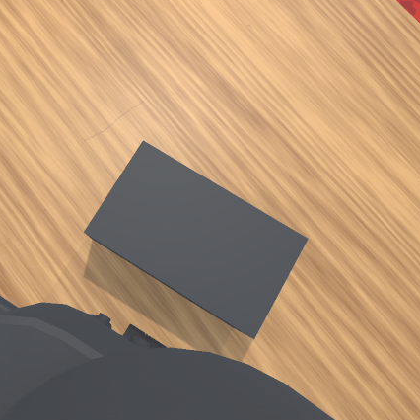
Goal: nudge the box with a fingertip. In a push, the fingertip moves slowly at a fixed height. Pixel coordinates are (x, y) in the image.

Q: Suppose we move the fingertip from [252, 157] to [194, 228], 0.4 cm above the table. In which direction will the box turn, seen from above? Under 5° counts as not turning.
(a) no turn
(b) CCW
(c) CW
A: a
